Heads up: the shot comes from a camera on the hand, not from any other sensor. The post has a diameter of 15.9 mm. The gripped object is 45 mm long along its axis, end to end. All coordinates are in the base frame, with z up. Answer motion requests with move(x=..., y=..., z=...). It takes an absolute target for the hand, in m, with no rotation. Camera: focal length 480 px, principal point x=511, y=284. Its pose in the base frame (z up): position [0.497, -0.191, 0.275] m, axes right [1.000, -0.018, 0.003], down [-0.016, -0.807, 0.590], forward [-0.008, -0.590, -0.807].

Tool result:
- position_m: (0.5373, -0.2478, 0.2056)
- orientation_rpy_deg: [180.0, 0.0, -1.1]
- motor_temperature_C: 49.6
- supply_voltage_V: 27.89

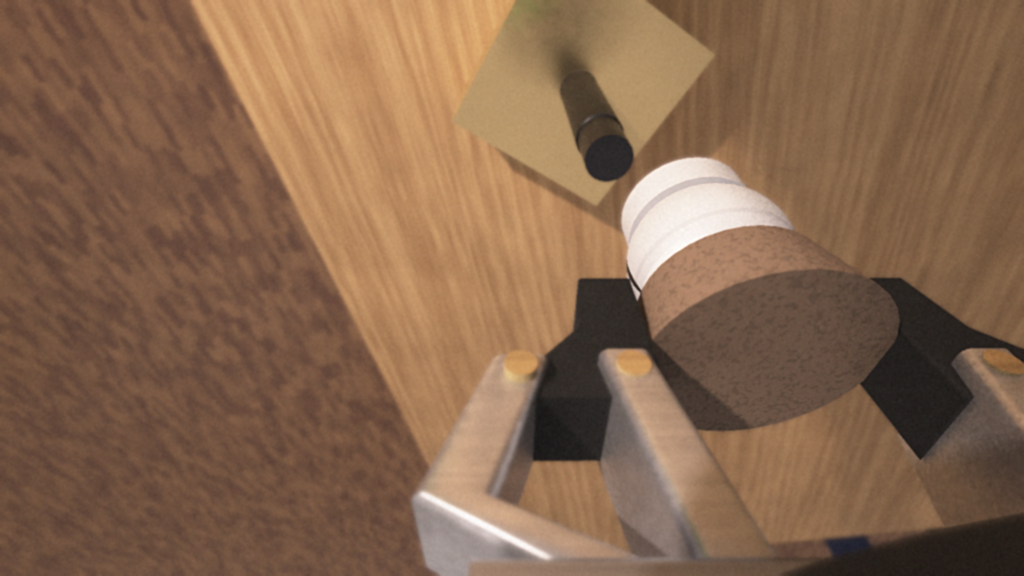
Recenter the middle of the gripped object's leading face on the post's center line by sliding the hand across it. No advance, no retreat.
move(x=0.5292, y=-0.2539, z=0.2056)
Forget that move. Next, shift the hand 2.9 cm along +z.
move(x=0.5373, y=-0.2478, z=0.2346)
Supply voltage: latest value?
27.89 V
